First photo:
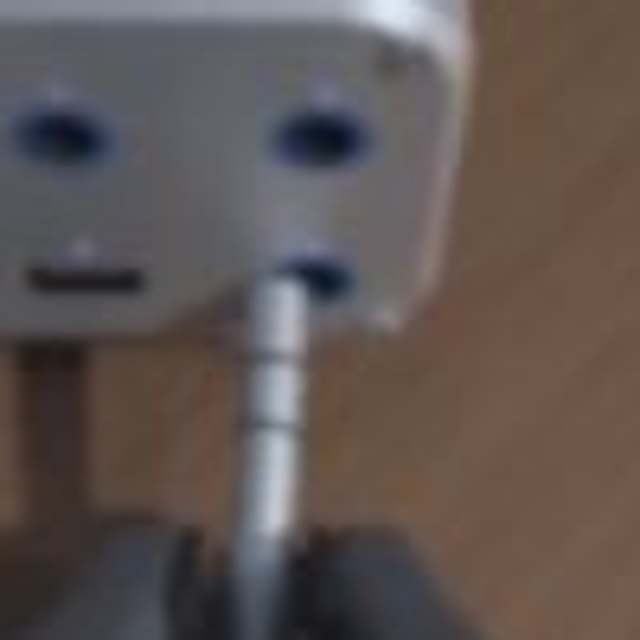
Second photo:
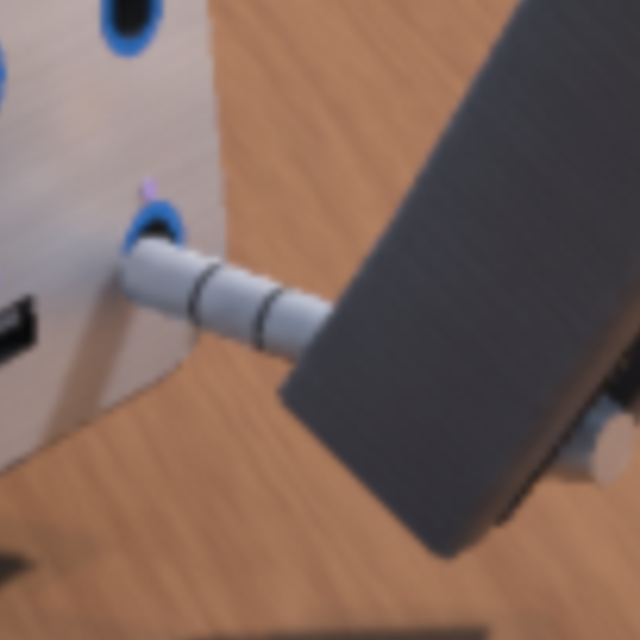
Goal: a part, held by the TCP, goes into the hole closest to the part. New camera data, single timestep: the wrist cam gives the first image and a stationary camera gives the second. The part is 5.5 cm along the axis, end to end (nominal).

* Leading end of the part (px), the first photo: (279, 285)
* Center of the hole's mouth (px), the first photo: (312, 281)
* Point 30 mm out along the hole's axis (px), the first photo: (314, 535)
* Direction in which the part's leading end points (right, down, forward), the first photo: [0.06, -0.97, 0.24]
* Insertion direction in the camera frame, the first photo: [0.01, -0.92, 0.38]
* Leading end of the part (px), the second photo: (134, 267)
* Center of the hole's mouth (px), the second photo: (153, 254)
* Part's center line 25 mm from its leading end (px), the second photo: (348, 348)
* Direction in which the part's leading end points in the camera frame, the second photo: [-0.80, -0.25, 0.55]
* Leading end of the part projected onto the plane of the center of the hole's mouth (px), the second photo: (130, 266)
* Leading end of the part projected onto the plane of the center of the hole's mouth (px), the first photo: (279, 281)
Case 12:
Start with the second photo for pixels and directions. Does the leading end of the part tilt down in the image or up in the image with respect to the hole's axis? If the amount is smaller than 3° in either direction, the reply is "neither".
Up
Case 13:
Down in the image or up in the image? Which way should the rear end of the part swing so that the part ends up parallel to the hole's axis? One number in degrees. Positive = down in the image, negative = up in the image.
-9
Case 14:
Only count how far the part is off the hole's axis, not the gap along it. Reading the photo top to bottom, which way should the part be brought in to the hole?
Toward the top
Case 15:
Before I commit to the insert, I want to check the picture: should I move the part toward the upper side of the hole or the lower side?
Move it toward the upper side in the picture.
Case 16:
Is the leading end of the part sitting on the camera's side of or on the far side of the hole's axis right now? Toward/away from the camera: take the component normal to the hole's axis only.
Camera's side
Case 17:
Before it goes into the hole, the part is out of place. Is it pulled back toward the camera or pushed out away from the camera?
Pulled back
